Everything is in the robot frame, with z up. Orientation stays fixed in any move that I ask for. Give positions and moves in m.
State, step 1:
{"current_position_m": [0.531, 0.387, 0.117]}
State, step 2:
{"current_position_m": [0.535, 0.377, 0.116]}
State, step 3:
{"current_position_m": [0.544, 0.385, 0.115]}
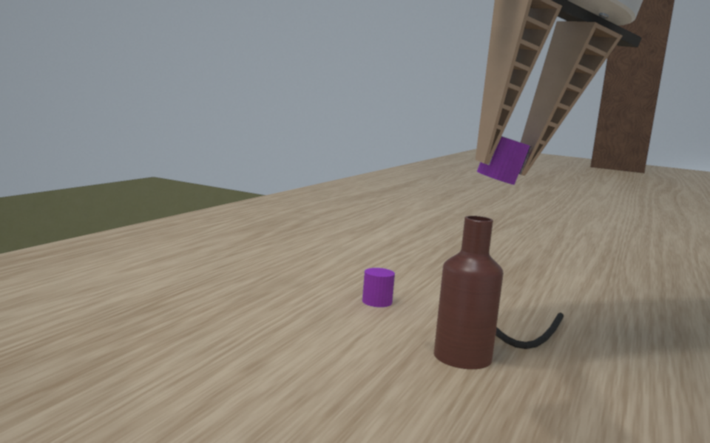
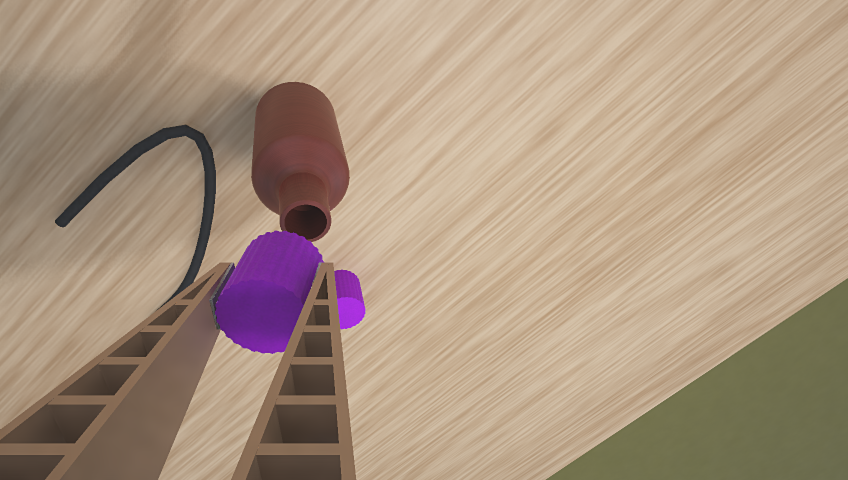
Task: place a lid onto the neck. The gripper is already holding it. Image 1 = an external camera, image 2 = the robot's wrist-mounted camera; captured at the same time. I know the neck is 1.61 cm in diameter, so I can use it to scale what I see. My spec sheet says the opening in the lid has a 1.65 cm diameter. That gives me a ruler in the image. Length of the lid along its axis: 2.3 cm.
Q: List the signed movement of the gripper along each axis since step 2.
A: [0.009, 0.008, -0.001]
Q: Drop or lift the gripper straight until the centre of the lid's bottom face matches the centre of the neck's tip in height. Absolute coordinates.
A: [0.544, 0.385, 0.091]
